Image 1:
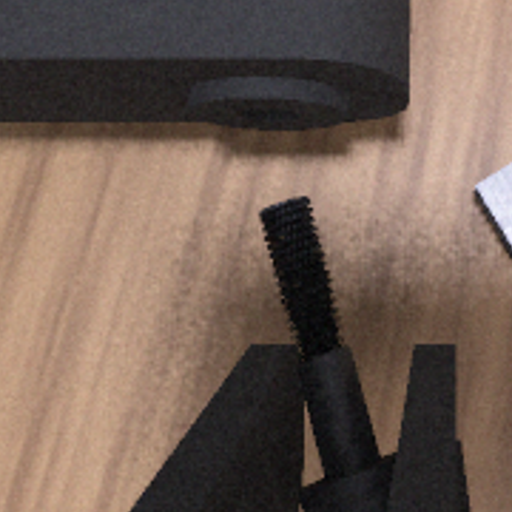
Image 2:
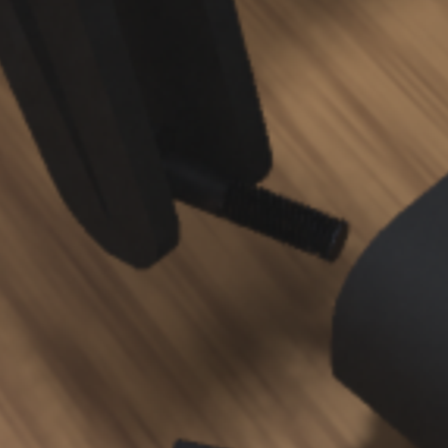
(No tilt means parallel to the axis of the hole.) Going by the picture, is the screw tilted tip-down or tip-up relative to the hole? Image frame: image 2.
tip-up
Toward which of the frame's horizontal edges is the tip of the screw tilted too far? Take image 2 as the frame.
Toward the top edge
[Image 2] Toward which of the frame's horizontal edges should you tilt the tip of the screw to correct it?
Toward the bottom edge
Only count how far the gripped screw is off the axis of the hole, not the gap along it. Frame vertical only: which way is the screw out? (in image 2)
Toward the bottom
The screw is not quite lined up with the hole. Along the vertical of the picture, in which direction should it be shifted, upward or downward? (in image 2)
Upward
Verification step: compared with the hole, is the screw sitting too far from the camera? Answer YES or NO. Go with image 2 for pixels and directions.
YES
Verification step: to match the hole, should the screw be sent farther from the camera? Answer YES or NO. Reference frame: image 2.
NO
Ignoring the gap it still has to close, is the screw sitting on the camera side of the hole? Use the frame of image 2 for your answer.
No
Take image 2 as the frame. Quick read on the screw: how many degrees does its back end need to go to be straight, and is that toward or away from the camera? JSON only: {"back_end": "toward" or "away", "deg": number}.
{"back_end": "away", "deg": 9.0}
